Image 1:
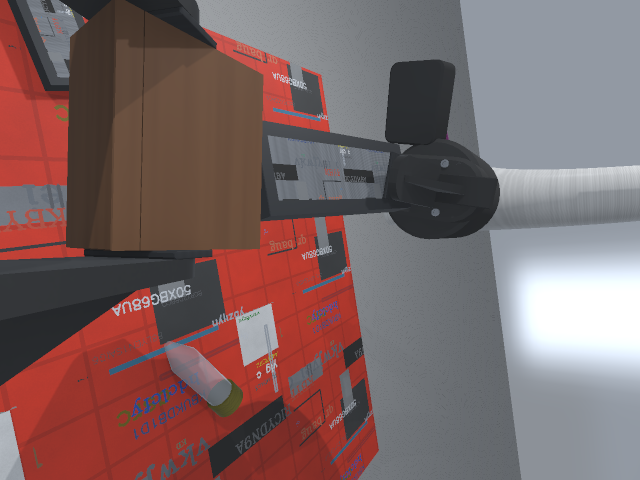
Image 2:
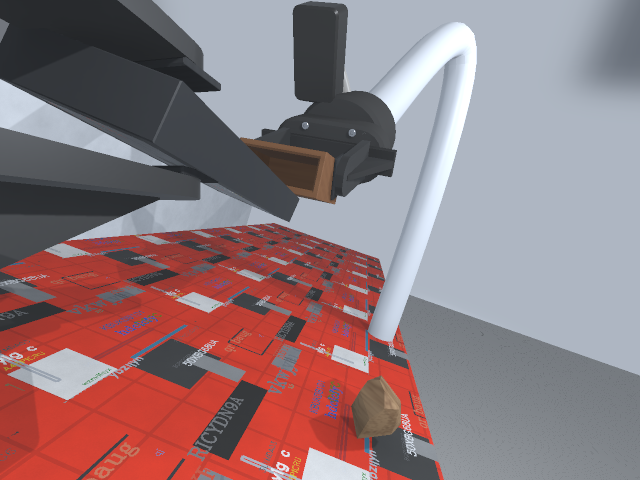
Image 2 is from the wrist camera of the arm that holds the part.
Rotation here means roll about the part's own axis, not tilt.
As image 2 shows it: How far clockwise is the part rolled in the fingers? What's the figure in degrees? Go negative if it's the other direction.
21
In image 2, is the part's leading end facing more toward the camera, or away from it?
away
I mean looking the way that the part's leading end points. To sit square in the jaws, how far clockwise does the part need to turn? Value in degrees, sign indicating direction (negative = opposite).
-21
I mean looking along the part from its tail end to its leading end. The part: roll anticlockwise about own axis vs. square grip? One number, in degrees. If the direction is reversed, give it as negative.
-21
